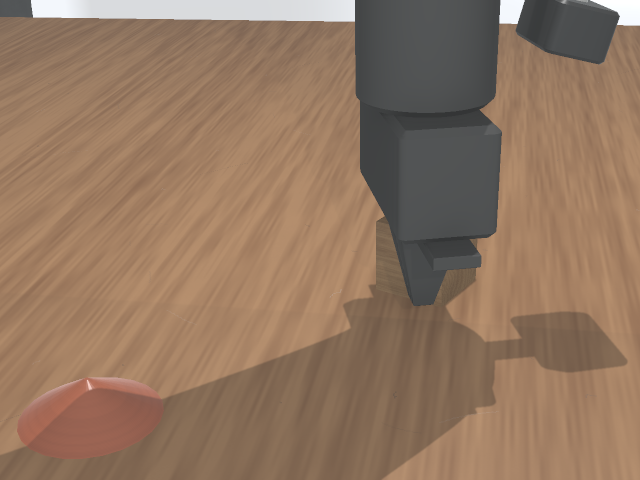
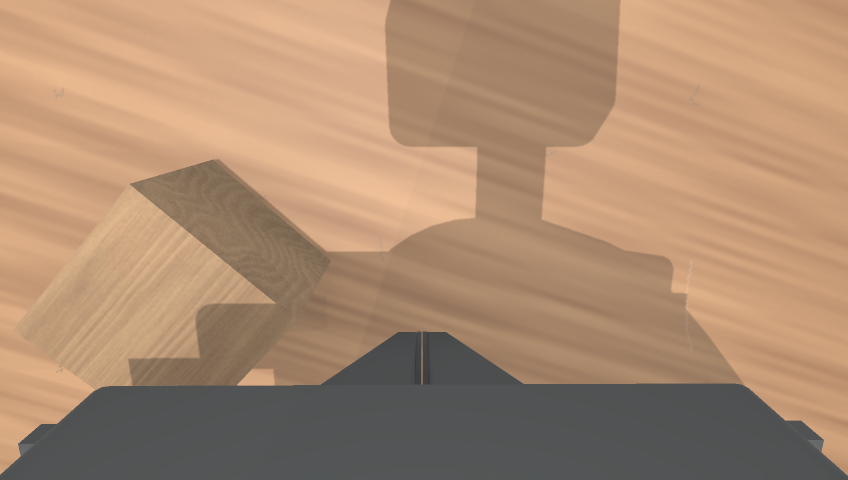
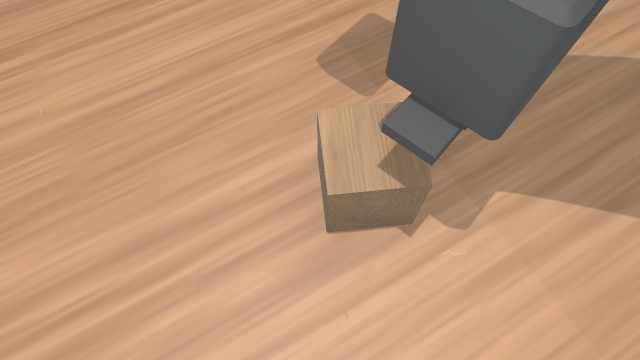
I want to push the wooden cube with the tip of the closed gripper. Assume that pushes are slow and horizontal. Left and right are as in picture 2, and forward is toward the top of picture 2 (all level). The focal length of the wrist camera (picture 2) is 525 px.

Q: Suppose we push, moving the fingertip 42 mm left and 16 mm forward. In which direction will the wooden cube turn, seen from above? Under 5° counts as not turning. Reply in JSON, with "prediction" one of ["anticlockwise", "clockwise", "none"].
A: {"prediction": "anticlockwise"}

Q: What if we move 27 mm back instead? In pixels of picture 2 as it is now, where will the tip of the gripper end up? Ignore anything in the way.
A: [422, 442]

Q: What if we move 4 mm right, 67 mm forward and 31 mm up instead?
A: [447, 50]

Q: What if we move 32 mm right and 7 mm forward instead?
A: [551, 324]
